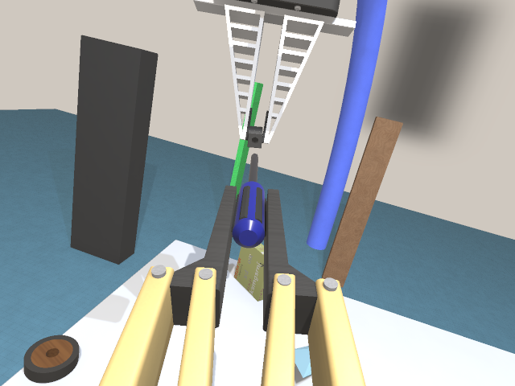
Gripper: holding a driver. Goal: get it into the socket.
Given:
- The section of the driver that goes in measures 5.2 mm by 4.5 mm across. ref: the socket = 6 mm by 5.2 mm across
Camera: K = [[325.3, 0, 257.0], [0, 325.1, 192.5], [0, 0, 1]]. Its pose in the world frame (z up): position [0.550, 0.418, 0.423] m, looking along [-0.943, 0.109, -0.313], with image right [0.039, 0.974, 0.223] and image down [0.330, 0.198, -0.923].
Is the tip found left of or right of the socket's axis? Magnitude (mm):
0.9 mm right
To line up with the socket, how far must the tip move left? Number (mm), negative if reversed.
0.9
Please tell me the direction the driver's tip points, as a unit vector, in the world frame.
[-0.99, 0.03, 0.10]
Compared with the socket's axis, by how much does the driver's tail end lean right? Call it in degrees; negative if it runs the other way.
0
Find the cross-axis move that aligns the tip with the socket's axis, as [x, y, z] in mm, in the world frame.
[0.3, -1.4, 3.4]
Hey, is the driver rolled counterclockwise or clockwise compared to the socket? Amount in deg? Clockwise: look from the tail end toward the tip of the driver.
Unclear from this view: somewhere between 7° counterclockwise and 44° counterclockwise. I'd look again from closer, or from another side.
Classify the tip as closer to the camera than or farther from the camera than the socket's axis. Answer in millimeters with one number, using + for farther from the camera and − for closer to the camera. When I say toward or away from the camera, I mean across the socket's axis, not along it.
3.6
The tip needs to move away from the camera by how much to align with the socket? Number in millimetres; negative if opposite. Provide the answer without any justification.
-3.6
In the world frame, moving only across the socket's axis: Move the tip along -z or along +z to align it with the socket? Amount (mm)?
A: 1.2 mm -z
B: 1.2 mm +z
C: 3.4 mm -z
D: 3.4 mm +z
D
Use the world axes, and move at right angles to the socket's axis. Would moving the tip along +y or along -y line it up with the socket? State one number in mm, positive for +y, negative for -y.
-1.4
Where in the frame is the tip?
[254, 156]
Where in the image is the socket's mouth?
[254, 140]
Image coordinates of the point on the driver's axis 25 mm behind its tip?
[253, 168]
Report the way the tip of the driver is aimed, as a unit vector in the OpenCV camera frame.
[0.02, -0.41, 0.91]
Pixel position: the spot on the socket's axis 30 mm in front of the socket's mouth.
[253, 151]
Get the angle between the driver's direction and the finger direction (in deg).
8
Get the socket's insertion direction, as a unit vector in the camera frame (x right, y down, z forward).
[0.02, -0.41, 0.91]
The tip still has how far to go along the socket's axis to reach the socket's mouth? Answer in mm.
Hard to tell from this far: about 13 to 40 mm. A closer look would help.
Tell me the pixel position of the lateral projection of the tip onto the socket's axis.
[253, 151]
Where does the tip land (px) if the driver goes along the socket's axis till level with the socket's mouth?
[255, 145]
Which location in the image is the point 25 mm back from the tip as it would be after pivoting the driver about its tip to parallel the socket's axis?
[253, 168]
